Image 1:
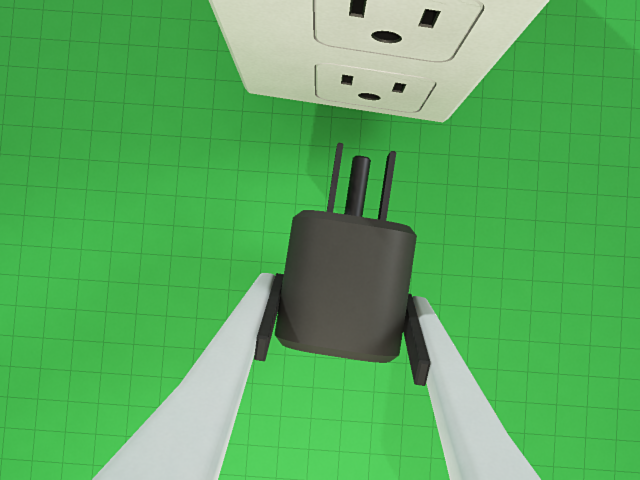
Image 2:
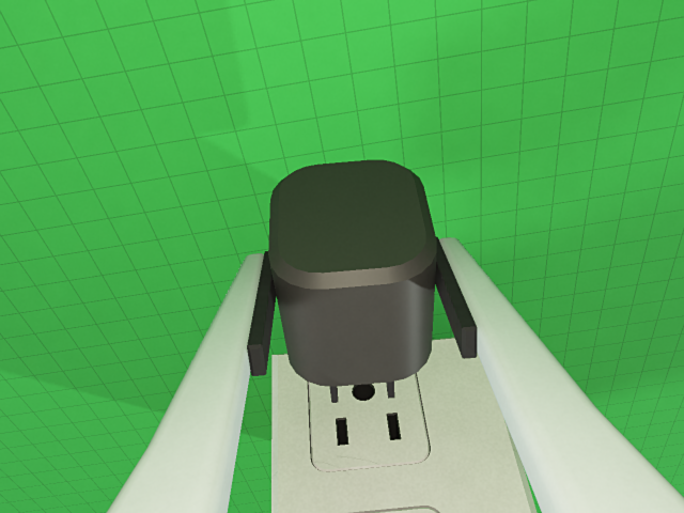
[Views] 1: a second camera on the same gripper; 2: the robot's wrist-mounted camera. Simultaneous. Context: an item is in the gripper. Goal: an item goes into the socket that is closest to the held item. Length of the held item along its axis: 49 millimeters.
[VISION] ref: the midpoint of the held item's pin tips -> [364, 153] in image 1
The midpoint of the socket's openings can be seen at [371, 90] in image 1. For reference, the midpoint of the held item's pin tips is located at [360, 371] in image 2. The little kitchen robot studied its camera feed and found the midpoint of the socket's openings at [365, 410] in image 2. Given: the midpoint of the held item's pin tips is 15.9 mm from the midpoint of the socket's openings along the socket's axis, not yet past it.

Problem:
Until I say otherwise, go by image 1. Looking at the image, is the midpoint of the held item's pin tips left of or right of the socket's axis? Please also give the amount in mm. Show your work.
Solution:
Leading end at [364, 153], socket at [371, 90]
Gap along the axis ≈ 15.9 mm
Pushed straight in, it lands at [373, 91]
Its miss has a component of 2.4 px right
Scale that way ≈ 3.99 px/mm
Offset = 2.4 / 3.99 = 0.6 mm
So: 0.6 mm right
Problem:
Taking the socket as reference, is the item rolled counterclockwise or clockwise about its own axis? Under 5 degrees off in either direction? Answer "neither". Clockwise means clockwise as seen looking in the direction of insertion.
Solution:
neither
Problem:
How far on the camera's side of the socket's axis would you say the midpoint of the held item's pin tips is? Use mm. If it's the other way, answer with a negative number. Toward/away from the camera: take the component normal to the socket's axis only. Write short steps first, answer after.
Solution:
Image 1: leading end at [364, 153], socket at [371, 90]
Image 2: leading end at [360, 371], socket at [365, 410]
Let g be the gap along the axis, d the offset away from image 1's camera, and s the offset to the right in image 1
s ≈ 0.6 mm
In image 1 it looks 15.4 mm out along the axis: 0.96 g + 0.29 d = 15.4
In image 2 it looks 9.0 mm out along the axis: 0.54 g + 0.84 d - 0.07 s = 9.0
Solving: g = 15.9 mm, d = 0.6 mm
So: -0.6
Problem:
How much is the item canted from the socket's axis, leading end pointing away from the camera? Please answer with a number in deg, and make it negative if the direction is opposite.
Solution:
0
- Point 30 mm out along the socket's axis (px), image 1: [353, 208]
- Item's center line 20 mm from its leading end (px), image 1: [352, 231]
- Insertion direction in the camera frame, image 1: [0.15, -0.99, 0.05]
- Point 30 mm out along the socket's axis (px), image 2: [360, 334]
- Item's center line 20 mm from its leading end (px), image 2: [356, 315]
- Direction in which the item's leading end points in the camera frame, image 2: [0.06, 0.72, 0.69]
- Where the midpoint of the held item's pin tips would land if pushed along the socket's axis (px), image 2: [363, 408]
